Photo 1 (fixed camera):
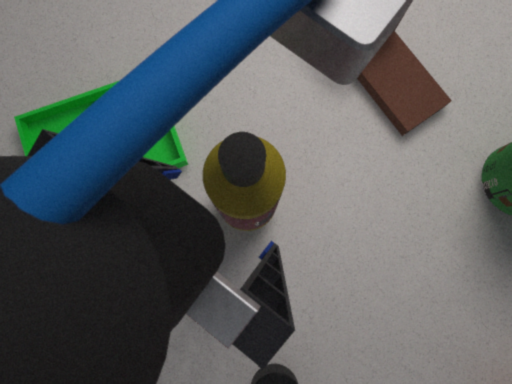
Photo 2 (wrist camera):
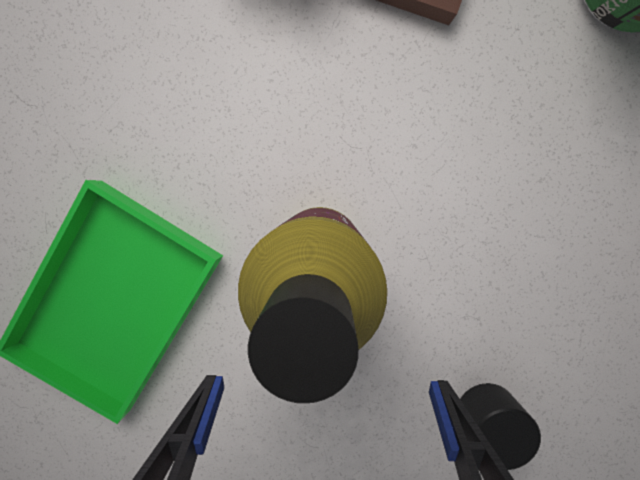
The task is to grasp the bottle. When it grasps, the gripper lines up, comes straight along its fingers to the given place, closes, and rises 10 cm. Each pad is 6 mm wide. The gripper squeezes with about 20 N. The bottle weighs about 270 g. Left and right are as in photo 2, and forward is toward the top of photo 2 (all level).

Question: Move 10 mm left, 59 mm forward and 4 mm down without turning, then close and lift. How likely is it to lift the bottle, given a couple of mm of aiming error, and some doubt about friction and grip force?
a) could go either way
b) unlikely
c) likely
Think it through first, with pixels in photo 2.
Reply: Open fingertips: (194, 217) and (405, 220)
Their height above the table: 134 mm
Way in: clear.
The fingers overlap it by 44 mm from their tips.
They only catch its edge, so the first finger pushes it aside.
Answer: b

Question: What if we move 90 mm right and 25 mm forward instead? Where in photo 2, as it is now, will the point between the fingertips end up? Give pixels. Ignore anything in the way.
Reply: (584, 320)
